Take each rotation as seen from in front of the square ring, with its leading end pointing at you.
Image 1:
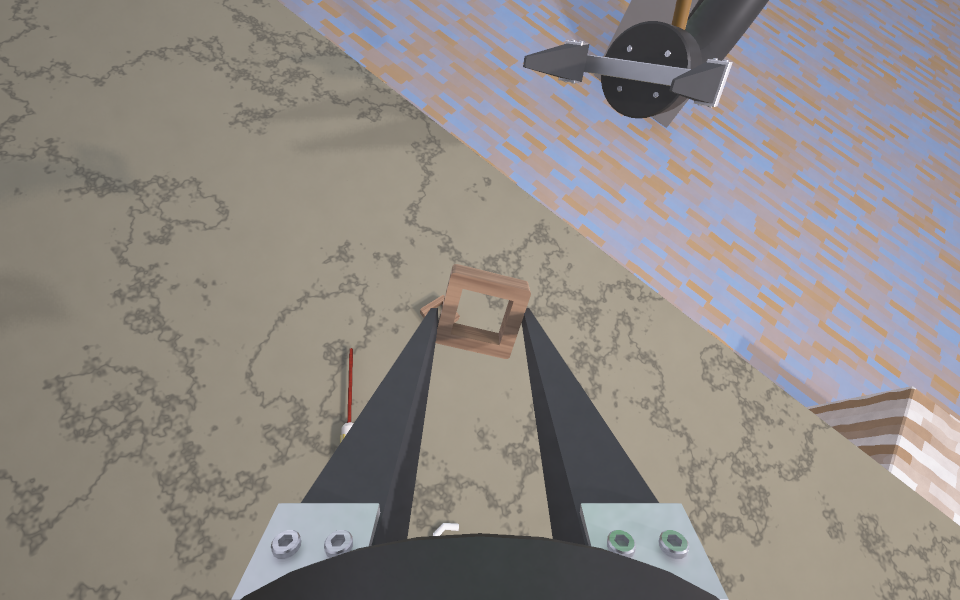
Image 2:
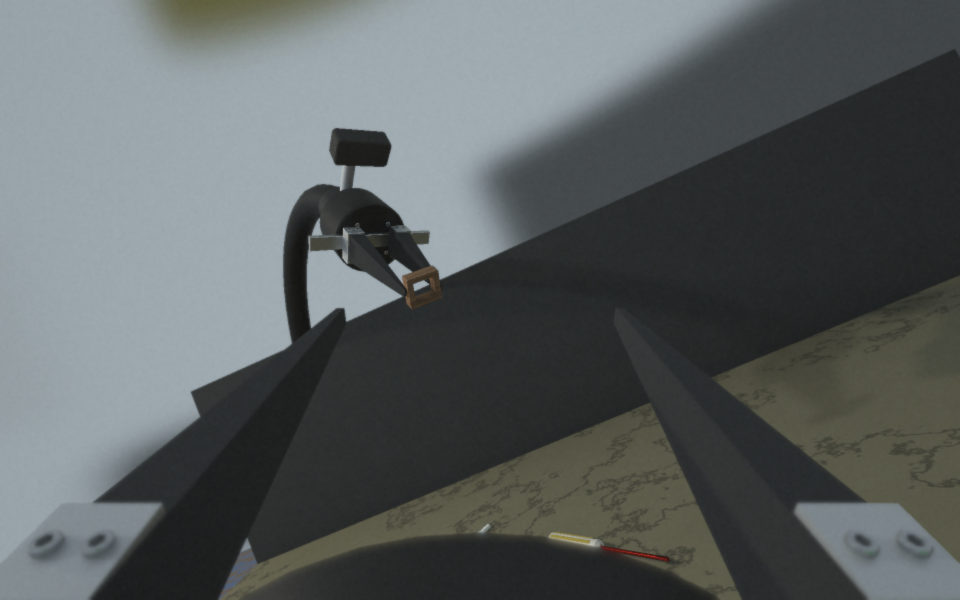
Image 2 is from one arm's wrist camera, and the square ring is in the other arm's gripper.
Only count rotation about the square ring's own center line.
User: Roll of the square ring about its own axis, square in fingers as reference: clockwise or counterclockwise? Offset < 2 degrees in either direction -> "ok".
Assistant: Counterclockwise

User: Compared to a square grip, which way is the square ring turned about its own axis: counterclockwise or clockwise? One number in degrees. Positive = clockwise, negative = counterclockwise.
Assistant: -14.7

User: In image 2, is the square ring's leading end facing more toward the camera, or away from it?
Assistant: Toward
